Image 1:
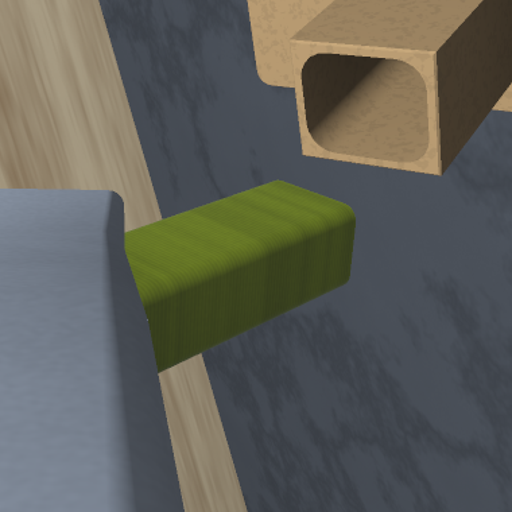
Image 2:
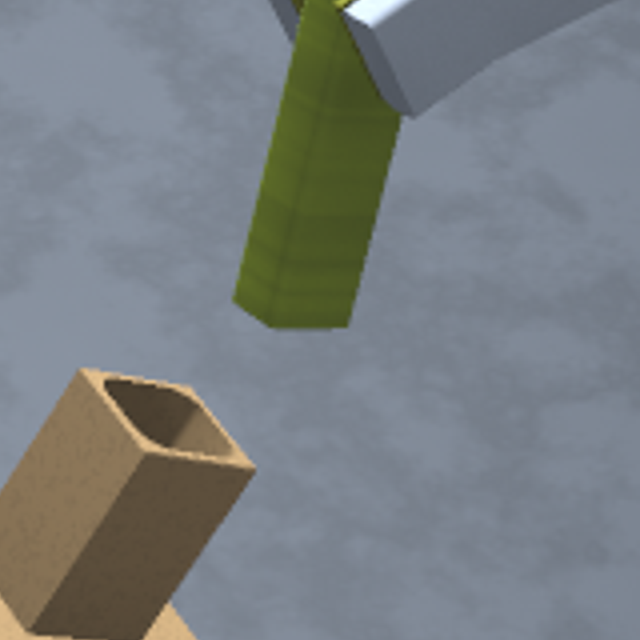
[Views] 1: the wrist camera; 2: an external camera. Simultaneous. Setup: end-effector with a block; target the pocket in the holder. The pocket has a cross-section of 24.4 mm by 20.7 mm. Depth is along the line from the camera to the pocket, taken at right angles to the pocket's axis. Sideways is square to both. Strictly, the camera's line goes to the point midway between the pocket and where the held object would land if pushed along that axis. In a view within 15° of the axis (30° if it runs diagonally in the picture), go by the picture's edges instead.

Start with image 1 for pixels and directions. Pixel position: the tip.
[309, 231]

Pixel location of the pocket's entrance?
[363, 108]

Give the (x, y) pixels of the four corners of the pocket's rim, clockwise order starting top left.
[298, 50], [425, 61], [430, 166], [309, 149]

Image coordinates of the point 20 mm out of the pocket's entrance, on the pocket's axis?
[314, 160]

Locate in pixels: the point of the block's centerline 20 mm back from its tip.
[226, 265]

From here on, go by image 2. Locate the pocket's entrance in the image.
[169, 417]

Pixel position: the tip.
[290, 314]

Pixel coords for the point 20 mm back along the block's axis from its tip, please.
[316, 208]

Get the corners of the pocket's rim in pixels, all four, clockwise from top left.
[92, 374], [188, 390], [245, 461], [149, 446]

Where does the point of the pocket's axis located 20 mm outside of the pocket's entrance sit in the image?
[225, 331]

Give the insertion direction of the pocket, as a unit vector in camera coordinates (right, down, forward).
[-0.46, 0.78, 0.41]

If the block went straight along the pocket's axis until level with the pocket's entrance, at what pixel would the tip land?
[202, 445]

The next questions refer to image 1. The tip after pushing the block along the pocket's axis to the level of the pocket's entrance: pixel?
[383, 145]

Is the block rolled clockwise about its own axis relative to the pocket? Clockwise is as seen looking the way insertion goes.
yes

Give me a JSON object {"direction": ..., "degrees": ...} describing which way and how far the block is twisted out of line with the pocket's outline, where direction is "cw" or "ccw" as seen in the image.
{"direction": "cw", "degrees": 4}

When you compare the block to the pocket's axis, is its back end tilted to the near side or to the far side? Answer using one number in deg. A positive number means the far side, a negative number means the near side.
-4

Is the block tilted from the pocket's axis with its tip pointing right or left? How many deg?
18° right

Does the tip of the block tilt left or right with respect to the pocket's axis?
right

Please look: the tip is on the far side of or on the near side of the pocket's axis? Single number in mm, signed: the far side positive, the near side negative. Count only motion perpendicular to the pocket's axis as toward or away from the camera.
3.5

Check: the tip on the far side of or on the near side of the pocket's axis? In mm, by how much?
3.5 mm to the far side

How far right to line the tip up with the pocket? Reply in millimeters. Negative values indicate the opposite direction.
-7.3

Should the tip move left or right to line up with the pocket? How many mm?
7.3 mm left
